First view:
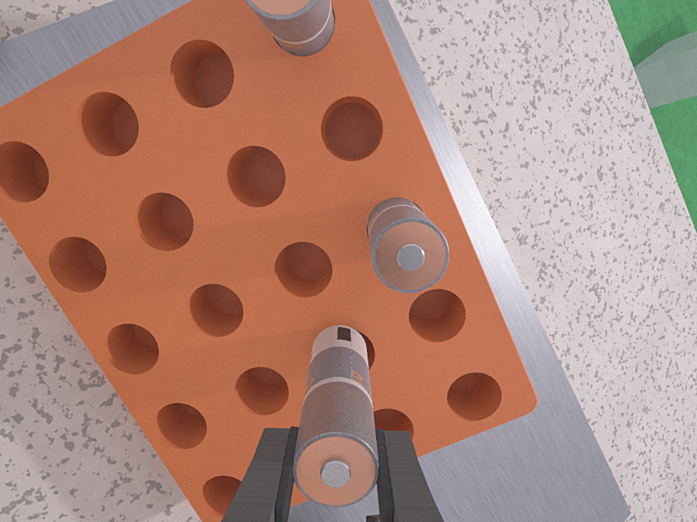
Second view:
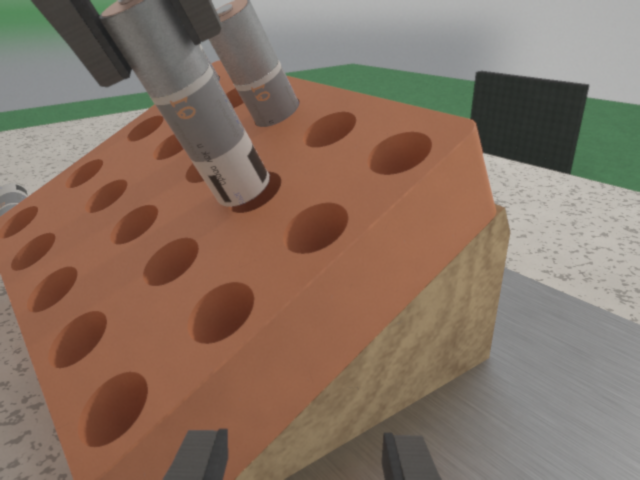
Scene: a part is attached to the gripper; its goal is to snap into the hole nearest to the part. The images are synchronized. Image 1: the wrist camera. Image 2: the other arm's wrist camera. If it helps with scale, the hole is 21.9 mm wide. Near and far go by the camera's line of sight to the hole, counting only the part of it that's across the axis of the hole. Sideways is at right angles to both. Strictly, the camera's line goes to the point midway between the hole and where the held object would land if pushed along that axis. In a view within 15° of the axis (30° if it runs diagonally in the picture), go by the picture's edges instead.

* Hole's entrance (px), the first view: [347, 354]
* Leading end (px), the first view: [339, 350]
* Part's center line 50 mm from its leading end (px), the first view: [337, 424]
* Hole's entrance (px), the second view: [254, 191]
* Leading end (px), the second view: [243, 187]
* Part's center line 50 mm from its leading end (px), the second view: [169, 63]
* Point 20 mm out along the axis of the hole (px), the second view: [226, 148]
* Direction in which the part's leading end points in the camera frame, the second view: [0.36, 0.70, 0.62]
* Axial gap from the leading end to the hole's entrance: 1.8 mm
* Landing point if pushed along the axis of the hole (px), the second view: [245, 191]
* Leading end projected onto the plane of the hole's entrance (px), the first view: [339, 348]

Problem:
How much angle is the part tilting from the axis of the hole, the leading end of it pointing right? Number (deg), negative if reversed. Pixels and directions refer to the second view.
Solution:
-2

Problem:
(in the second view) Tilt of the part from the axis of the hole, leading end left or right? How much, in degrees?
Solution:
Left, 2°

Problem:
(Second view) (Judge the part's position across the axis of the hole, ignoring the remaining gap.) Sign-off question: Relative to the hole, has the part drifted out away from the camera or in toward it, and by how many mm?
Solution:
Out away from the camera, 3.3 mm

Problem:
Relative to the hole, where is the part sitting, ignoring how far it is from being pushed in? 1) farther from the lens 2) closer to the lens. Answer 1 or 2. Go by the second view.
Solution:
1

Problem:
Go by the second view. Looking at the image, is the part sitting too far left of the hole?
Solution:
Yes

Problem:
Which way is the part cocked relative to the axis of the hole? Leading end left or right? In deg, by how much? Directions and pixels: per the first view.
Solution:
Left, 1°

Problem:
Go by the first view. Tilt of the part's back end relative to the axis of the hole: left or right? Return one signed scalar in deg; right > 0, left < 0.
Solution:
1
